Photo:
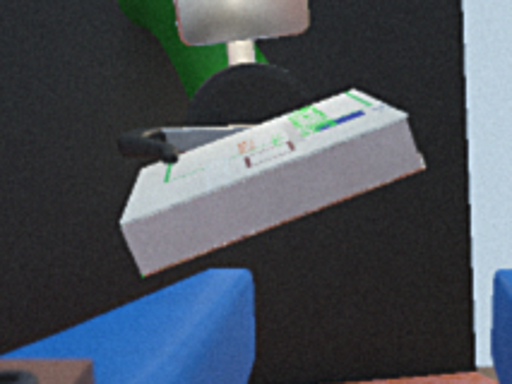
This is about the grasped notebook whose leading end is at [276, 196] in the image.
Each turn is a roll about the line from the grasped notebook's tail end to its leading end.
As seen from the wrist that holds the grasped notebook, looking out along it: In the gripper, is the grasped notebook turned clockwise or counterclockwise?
Clockwise
